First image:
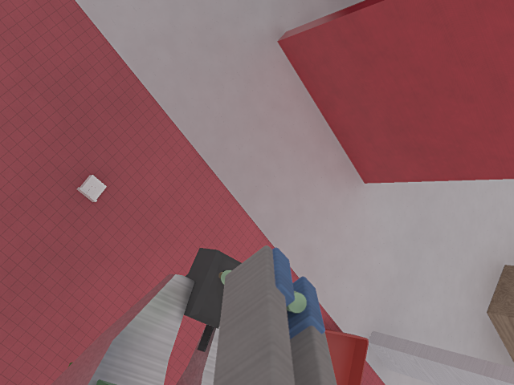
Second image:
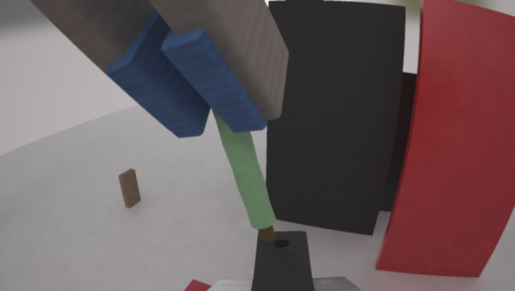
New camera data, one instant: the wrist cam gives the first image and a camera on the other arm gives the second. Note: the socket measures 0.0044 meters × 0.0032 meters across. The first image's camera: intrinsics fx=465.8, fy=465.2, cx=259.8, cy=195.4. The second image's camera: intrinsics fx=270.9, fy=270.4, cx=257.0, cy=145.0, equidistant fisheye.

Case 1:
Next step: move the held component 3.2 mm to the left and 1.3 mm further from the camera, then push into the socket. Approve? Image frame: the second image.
Not yet. That move goes the wrong way. Swing the held component's tail end 10.6° to the right and 5.3° further from the camera, pivoting on its leading end. Shift the held component 3.2 mm to the right and 1.3 mm further from the camera. Then push it straight in.
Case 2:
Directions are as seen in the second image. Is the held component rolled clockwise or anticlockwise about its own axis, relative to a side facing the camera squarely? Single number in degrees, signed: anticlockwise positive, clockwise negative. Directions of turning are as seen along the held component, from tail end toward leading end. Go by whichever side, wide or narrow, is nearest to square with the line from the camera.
-13.8
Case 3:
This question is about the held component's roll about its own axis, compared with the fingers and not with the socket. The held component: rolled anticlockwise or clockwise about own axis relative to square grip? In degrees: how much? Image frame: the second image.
anticlockwise, 17.5°
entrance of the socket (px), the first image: (226,274)
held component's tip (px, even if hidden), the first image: (222,275)
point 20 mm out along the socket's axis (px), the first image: (257,281)
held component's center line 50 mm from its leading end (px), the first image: (285,298)
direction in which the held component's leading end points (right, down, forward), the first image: [-0.42, 0.03, 0.91]
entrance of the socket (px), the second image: (281,243)
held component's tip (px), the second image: (269,239)
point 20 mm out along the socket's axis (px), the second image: (279,177)
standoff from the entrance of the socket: 2.4 mm
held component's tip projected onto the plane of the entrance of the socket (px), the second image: (269,246)
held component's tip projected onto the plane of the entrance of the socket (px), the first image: (218,275)
